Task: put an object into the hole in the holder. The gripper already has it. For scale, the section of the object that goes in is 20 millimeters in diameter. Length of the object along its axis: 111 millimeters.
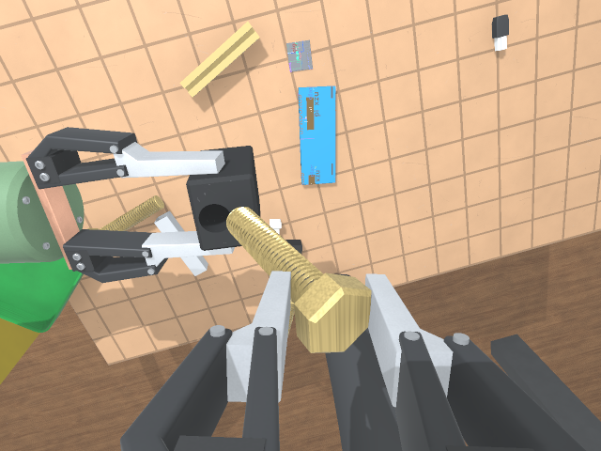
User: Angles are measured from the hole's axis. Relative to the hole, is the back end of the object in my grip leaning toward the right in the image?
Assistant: Yes
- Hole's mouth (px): (215, 218)
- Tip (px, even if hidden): (240, 220)
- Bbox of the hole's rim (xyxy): [198, 204, 231, 232]
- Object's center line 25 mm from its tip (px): (256, 236)
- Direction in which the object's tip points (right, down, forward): [-0.51, -0.39, 0.77]
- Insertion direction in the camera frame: [-0.12, -0.45, 0.89]
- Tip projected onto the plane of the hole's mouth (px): (240, 217)
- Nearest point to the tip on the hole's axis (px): (214, 221)
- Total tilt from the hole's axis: 24°
